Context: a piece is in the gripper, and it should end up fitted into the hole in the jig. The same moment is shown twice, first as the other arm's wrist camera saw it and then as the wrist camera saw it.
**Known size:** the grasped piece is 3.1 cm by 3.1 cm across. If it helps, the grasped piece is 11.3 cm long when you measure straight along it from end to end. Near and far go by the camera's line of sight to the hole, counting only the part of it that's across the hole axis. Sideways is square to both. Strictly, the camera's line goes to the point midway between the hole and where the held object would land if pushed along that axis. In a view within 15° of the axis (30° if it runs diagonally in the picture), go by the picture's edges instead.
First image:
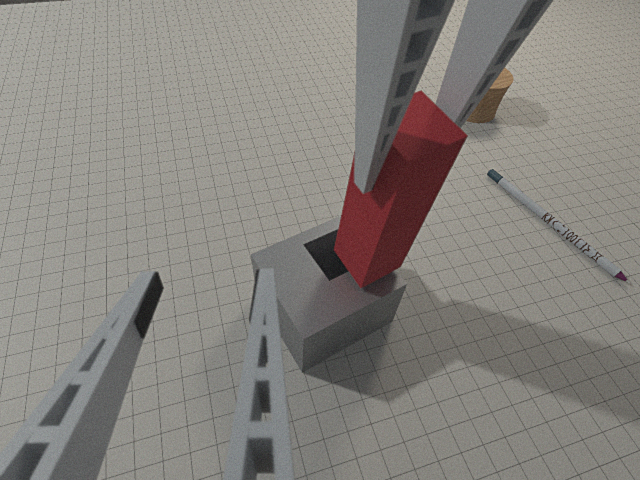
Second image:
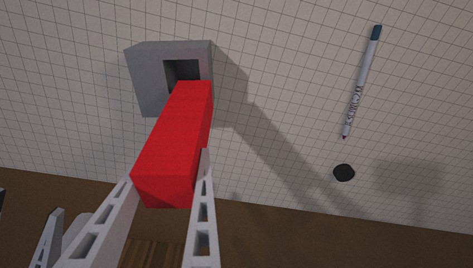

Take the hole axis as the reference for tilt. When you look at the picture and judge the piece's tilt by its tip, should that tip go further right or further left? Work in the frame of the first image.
The tip should go further right.

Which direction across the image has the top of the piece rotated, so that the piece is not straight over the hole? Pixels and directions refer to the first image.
Right

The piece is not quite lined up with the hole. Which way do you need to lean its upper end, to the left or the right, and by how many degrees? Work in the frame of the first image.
To the left, 3°

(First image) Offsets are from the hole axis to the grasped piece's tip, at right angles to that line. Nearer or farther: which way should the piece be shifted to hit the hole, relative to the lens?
Farther

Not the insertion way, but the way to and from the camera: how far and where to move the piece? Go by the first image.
4.1 mm farther from the camera

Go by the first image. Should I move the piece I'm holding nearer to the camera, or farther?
I should move it farther.

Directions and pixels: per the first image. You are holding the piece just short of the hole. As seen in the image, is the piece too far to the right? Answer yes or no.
Yes

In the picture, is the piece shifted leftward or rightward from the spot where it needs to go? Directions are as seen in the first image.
It's shifted rightward.

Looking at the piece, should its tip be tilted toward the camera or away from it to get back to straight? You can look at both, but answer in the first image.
toward
